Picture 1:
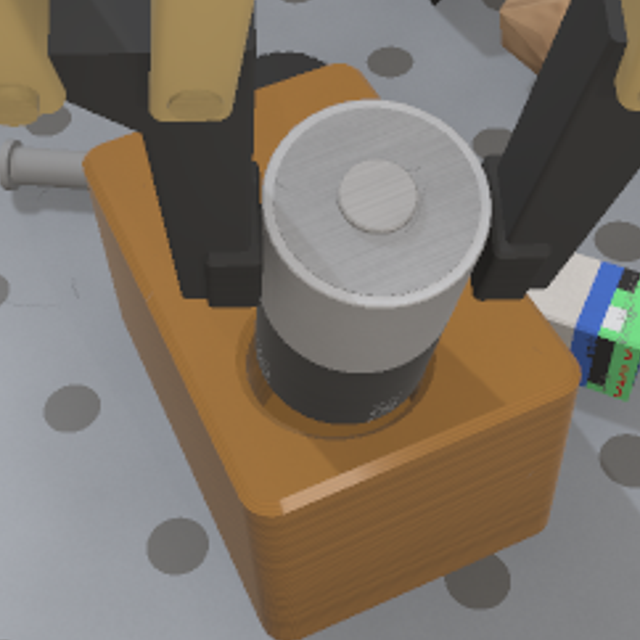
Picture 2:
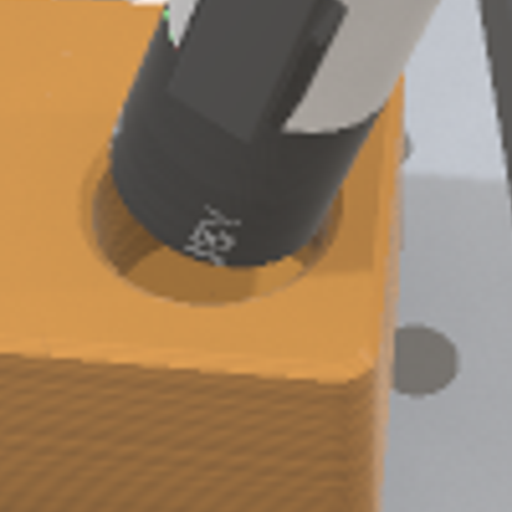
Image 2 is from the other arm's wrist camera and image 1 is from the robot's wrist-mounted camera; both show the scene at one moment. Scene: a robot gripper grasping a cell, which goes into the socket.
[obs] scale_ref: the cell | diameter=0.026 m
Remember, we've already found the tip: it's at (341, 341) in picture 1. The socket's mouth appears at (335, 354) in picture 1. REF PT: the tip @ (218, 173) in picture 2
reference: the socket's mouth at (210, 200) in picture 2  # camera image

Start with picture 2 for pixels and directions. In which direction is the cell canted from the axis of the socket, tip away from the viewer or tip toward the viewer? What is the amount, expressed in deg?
Away, 5°

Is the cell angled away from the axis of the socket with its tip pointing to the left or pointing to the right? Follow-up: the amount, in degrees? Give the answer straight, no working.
Left, 18°

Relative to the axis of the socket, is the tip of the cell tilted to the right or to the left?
Left
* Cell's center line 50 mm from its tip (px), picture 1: (377, 198)
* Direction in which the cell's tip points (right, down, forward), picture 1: [-0.02, 0.38, 0.93]
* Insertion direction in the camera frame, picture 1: [0.08, 0.64, 0.77]
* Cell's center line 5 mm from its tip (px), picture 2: (230, 147)
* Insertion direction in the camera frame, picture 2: [0.04, 0.77, 0.64]
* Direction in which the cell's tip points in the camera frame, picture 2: [-0.26, 0.69, 0.68]
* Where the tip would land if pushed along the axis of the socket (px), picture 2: (219, 196)
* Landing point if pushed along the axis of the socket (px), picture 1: (341, 356)

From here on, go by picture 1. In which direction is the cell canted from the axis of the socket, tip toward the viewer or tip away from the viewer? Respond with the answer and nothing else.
Away
